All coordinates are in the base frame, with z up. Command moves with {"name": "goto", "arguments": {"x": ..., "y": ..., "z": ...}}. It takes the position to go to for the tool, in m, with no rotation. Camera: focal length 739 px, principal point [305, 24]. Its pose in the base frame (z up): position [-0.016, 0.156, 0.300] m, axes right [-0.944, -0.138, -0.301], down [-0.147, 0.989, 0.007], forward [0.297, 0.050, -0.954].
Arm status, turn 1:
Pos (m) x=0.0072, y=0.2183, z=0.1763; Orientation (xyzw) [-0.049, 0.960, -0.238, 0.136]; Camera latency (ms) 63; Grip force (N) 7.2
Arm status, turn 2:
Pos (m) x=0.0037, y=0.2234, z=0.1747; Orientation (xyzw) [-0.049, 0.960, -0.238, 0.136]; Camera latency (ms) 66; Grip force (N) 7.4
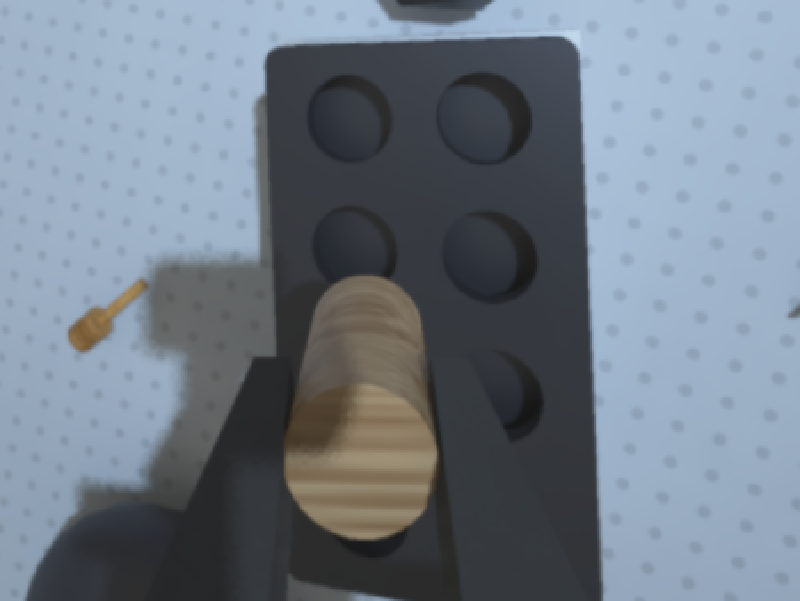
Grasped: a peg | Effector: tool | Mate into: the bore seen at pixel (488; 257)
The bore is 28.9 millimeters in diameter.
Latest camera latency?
66 ms

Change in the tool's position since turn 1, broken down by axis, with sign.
x=-0.0035, y=0.0051, z=-0.0016

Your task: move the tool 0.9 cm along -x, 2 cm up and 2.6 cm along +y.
{"name": "goto", "arguments": {"x": -0.0053, "y": 0.2494, "z": 0.1947}}

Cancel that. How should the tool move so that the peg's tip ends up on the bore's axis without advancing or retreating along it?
{"name": "goto", "arguments": {"x": -0.0176, "y": 0.2271, "z": 0.1747}}
